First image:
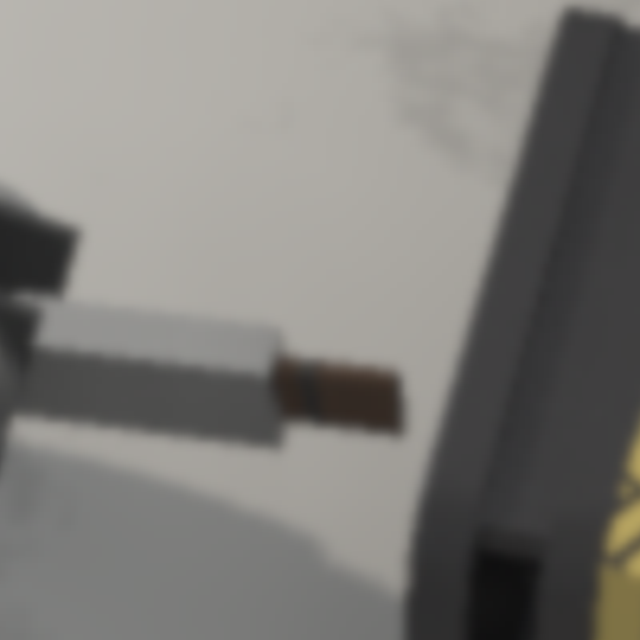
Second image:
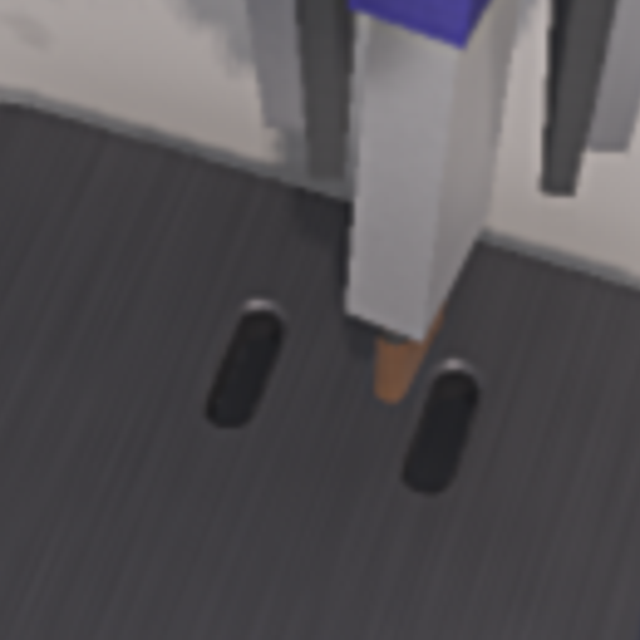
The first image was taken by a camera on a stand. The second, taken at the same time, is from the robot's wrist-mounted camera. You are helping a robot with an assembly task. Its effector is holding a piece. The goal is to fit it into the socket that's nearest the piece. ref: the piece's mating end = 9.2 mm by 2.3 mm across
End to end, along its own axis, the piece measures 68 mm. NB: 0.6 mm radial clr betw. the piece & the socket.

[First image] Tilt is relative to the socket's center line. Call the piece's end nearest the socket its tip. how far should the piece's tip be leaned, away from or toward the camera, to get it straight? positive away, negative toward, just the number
+4.9°
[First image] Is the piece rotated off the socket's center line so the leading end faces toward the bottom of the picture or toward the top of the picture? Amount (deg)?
3.6° up
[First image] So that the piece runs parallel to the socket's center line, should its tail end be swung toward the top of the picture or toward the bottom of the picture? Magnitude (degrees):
3.6° up
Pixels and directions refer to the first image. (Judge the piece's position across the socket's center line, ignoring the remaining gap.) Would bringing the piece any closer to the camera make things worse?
Yes
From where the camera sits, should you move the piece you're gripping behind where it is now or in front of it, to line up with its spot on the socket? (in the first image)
Behind
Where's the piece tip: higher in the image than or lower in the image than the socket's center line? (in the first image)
lower
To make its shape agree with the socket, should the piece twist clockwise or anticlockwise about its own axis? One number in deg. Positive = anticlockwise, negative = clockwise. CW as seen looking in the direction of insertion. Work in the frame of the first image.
5.4
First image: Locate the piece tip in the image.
(401, 403)
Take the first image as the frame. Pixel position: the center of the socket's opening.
(510, 400)
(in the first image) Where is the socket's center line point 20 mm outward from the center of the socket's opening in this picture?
(302, 360)
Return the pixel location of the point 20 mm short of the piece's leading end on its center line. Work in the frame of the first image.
(195, 378)
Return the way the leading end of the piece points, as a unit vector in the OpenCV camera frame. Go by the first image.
[0.97, 0.14, -0.19]
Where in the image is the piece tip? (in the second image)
(408, 353)
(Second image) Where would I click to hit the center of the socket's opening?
(441, 426)
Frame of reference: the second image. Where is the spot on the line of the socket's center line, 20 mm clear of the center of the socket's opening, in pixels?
(451, 297)
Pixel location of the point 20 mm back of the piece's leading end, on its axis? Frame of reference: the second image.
(427, 188)
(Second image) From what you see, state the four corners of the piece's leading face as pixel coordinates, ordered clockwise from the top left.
(417, 303), (445, 314), (398, 405), (370, 393)
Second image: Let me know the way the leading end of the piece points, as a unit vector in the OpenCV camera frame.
[0.00, 0.66, 0.76]
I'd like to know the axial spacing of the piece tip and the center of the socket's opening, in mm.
9.8
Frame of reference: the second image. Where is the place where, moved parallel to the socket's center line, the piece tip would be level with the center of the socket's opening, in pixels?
(404, 414)
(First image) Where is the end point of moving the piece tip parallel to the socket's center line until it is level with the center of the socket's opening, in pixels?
(504, 423)
